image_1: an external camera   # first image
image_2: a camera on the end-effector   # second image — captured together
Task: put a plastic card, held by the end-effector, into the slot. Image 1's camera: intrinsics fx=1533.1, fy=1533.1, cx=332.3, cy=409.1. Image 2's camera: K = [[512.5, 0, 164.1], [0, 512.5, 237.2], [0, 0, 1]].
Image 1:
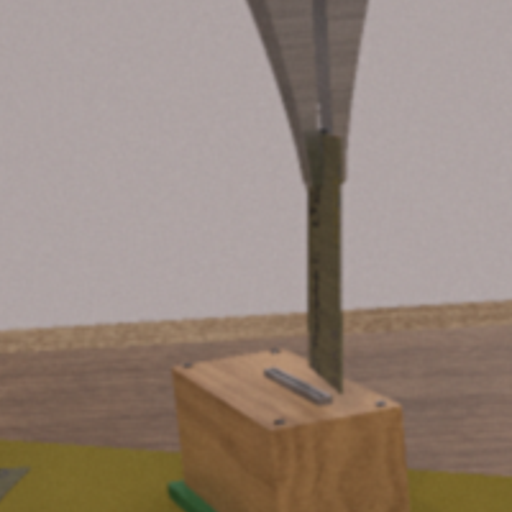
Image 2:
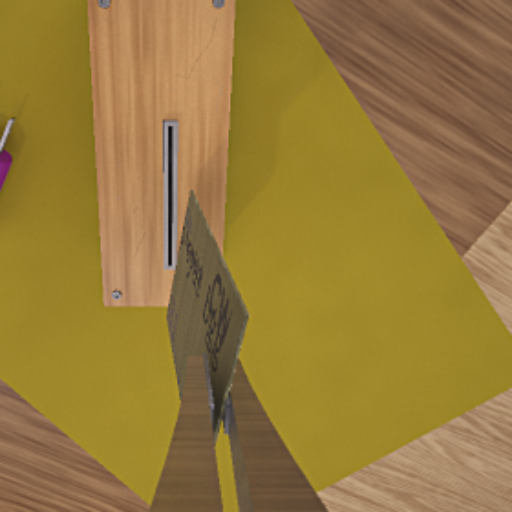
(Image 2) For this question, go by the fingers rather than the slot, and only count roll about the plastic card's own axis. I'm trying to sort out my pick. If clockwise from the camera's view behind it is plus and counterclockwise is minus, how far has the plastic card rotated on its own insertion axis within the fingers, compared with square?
9°

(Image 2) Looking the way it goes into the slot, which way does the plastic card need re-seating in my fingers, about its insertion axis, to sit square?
Counterclockwise

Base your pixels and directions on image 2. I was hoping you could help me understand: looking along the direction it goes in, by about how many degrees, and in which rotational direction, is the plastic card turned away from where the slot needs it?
9° clockwise

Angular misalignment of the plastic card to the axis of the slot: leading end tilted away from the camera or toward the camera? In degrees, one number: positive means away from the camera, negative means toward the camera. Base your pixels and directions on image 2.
0

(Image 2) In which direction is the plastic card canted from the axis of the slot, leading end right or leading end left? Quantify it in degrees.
Left, 5°

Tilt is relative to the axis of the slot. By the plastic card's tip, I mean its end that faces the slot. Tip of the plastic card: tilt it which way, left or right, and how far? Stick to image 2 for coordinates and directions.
5° to the right

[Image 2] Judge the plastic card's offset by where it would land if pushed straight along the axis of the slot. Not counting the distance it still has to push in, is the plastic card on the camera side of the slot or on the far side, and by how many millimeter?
On the far side, 21.5 mm.

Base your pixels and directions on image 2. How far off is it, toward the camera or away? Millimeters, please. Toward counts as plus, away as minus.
-21.5 mm

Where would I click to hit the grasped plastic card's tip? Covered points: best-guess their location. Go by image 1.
(324, 380)

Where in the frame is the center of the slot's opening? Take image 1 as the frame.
(296, 381)

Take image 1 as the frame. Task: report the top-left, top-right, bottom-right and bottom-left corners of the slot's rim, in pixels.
(270, 369), (273, 368), (324, 395), (320, 396)

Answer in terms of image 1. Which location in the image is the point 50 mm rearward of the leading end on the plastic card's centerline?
(323, 238)

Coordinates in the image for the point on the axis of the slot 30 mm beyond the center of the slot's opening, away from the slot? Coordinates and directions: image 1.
(288, 301)

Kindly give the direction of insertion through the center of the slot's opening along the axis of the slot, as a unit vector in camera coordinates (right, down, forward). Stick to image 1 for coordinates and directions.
[0.09, 0.97, 0.25]

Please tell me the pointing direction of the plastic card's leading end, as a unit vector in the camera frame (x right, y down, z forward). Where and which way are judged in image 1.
[0.01, 0.98, 0.21]

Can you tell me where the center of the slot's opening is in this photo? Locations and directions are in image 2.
(170, 200)

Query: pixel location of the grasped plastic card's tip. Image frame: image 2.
(178, 256)

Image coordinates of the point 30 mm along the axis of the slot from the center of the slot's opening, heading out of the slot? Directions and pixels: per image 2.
(171, 231)

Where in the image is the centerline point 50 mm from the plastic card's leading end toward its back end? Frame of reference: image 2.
(198, 328)

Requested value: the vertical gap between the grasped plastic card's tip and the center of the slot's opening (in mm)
4.2 mm

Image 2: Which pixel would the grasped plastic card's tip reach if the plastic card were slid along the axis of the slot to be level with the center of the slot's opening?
(178, 251)

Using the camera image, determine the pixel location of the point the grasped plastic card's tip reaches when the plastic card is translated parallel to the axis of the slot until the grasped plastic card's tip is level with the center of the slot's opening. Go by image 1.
(325, 391)

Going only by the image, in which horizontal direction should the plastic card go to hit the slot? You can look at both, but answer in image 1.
Leftward
